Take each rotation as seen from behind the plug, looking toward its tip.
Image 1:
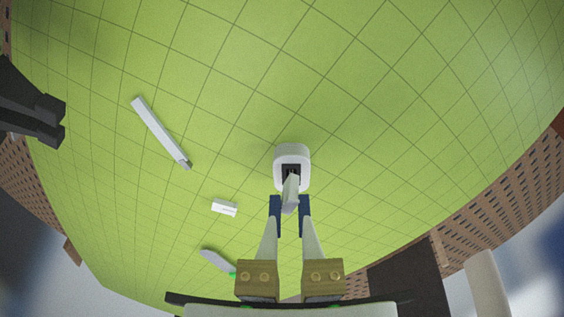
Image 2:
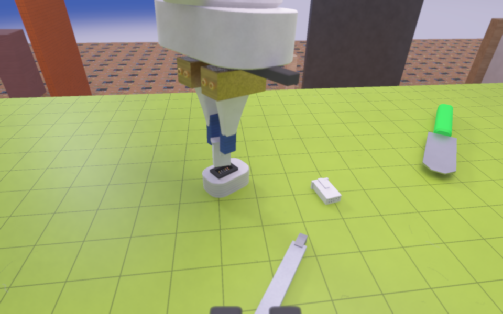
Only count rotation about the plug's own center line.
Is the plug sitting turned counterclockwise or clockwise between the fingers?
clockwise
